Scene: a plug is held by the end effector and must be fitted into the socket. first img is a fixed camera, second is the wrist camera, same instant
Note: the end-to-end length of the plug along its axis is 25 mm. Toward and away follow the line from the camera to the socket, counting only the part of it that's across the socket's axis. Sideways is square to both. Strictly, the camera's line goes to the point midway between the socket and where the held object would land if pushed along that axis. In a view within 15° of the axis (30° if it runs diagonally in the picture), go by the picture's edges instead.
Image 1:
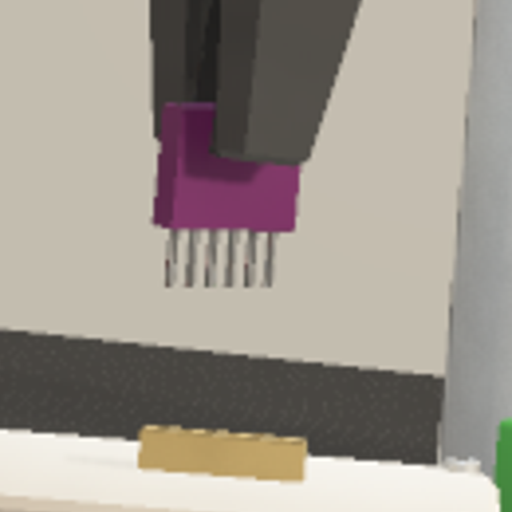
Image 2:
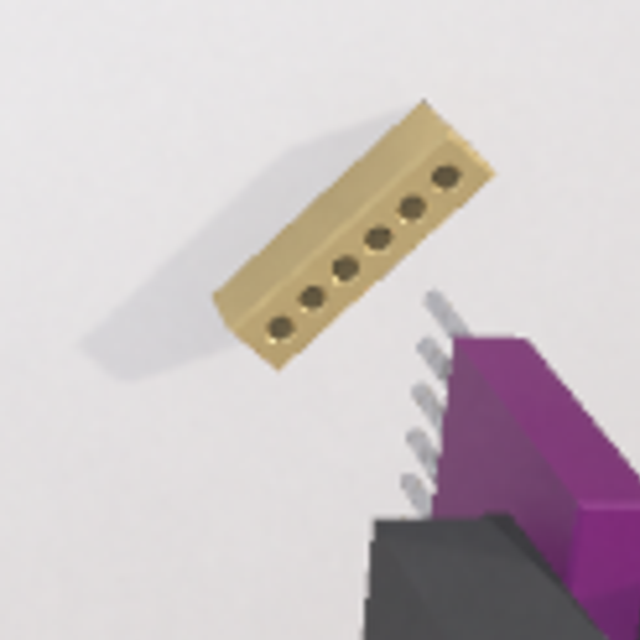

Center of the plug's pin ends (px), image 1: [218, 287]
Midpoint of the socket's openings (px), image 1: [224, 433]
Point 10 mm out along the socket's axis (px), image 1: [230, 362]
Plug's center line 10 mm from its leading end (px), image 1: [225, 216]
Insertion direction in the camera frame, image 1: [-0.09, 1.00, -0.04]
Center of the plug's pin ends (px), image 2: [418, 414]
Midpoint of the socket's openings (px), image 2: [362, 255]
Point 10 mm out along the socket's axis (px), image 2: [407, 320]
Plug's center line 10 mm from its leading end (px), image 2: [479, 505]
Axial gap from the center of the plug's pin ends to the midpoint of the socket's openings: 20.2 mm
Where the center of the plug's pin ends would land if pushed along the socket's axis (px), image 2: [327, 270]
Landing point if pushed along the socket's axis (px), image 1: [205, 431]
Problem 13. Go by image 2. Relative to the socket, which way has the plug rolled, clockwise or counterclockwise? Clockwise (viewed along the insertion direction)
Counterclockwise
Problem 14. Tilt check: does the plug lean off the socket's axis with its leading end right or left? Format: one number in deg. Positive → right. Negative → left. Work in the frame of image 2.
-0.8
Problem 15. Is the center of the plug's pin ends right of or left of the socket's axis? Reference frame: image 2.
Left
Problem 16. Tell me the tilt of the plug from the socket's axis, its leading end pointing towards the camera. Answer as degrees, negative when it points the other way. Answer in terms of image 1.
-2.0
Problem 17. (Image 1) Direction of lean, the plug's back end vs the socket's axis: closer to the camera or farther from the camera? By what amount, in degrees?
2.0 degrees closer
